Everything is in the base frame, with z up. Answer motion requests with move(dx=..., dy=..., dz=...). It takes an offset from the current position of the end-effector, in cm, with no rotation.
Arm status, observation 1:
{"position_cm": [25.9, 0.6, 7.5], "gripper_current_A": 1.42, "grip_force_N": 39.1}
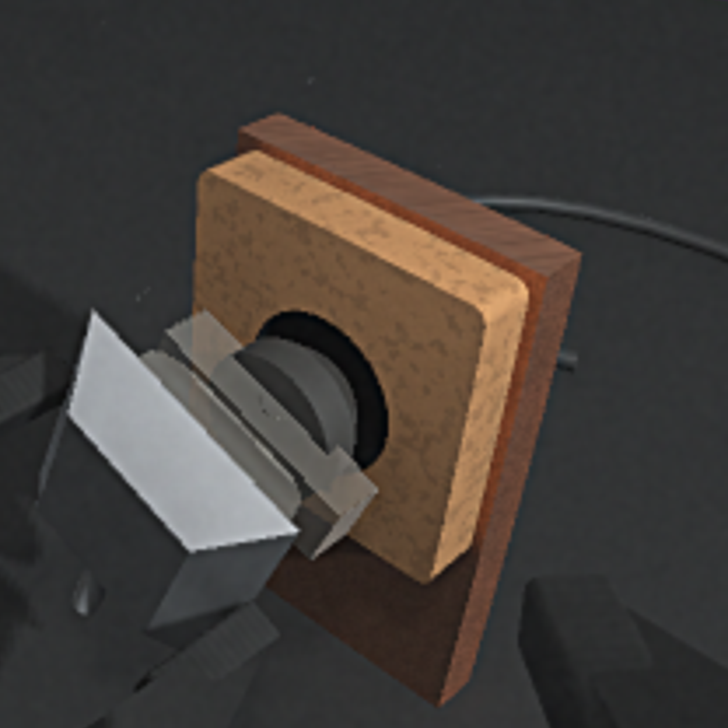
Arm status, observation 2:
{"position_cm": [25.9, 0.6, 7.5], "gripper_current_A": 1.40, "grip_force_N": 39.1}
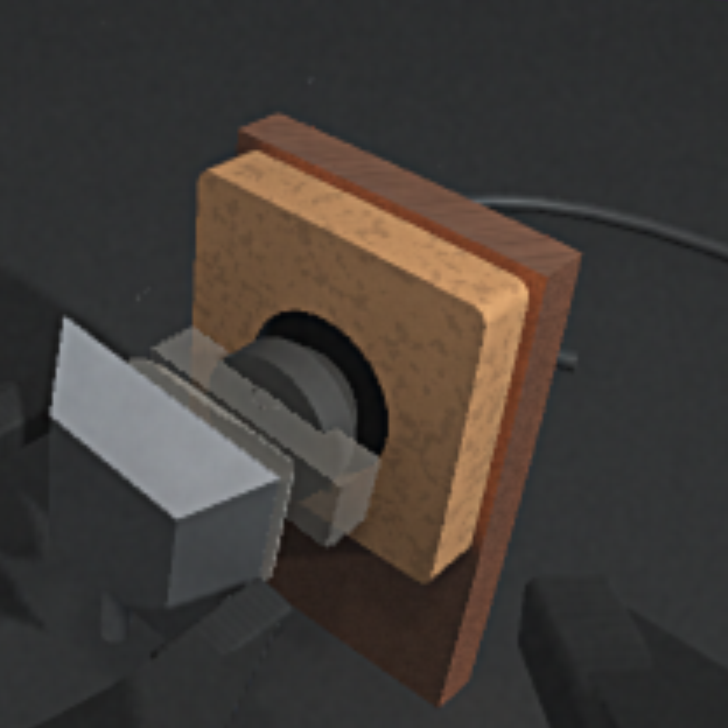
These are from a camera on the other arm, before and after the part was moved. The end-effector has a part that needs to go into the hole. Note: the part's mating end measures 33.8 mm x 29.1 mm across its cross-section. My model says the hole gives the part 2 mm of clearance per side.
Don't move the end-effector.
move(dx=0.0, dy=0.0, dz=0.0)
